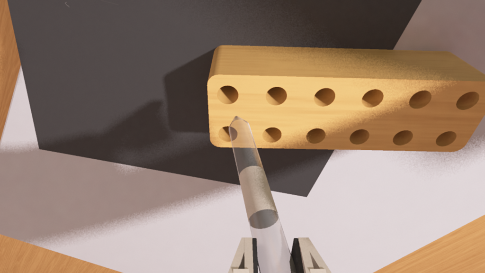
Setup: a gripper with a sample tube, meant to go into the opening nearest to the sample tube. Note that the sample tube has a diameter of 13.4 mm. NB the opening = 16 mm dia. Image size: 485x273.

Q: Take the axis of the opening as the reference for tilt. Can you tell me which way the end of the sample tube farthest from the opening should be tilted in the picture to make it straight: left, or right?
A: Left

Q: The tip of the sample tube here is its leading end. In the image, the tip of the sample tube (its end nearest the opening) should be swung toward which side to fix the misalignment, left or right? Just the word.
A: right

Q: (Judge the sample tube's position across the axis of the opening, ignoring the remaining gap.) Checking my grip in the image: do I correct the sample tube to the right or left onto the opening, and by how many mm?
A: Left, 7 mm
